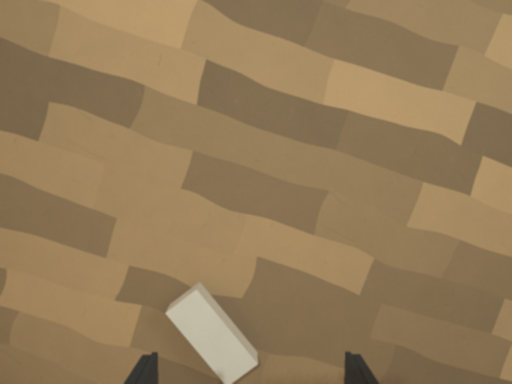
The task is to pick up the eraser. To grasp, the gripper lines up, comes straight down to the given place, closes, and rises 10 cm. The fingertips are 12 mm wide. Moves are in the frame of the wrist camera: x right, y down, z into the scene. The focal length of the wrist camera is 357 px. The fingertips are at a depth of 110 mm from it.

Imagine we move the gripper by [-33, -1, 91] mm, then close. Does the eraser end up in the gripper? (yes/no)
no

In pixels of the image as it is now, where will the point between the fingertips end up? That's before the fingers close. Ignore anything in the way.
[194, 287]

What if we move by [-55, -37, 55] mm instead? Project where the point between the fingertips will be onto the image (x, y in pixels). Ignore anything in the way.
[133, 230]

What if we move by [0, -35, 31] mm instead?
[252, 241]

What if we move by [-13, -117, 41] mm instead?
[221, 43]

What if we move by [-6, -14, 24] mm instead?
[235, 299]
